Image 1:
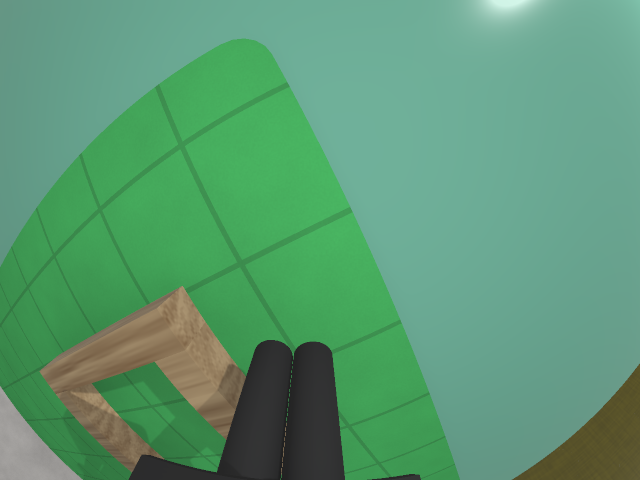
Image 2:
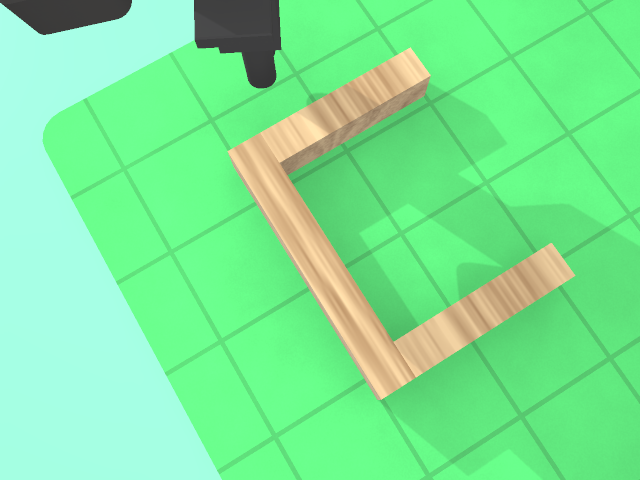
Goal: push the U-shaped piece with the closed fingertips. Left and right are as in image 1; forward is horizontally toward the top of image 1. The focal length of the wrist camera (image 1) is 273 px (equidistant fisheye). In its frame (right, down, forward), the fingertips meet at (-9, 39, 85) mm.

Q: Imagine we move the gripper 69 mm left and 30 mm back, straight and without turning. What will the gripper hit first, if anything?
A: The U-shaped piece
